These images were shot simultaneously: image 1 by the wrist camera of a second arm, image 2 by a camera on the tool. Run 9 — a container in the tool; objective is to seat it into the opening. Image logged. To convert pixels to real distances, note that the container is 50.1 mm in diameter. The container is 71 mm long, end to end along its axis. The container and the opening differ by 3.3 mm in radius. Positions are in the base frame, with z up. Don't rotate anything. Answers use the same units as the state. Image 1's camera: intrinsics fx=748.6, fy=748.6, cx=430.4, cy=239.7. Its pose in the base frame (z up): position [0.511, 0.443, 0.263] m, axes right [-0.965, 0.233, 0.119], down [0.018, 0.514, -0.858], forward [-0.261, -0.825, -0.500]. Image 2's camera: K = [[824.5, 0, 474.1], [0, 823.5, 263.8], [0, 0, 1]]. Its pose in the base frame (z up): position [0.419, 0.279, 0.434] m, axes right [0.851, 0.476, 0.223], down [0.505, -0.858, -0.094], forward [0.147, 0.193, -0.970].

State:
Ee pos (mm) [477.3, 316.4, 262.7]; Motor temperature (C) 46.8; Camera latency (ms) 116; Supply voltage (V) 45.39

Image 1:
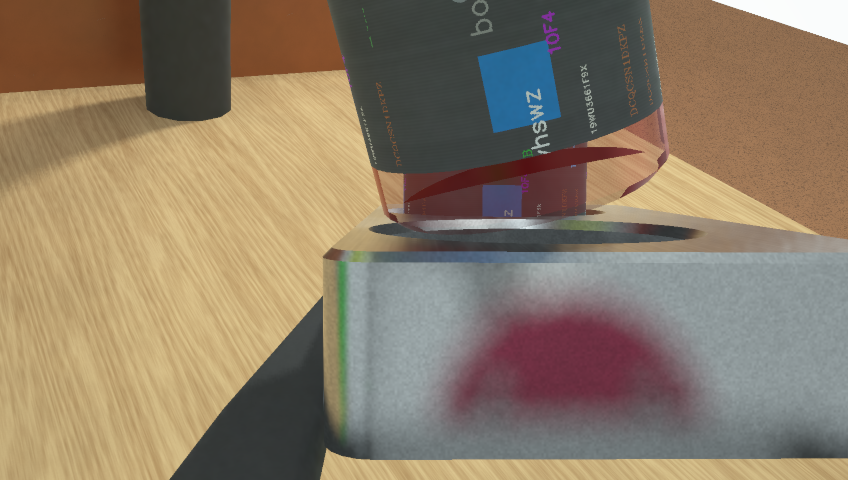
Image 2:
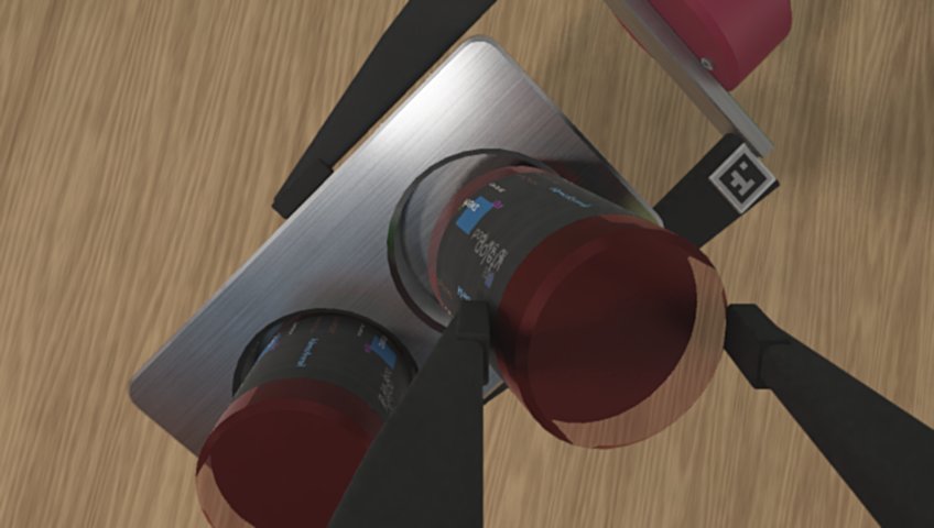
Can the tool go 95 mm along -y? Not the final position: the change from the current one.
[0.0, -95.0, 0.0]
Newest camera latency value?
116 ms
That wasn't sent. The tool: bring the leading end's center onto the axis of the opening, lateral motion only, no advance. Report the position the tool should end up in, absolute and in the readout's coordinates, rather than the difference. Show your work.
Now at [477.3, 316.4, 262.7]
Move by [-4.0, -4.3, -2.1]
x: 477.3 - 4.0 = 473.3
y: 316.4 - 4.3 = 312.1
z: 262.7 - 2.1 = 260.6
=> [473.3, 312.1, 260.6]
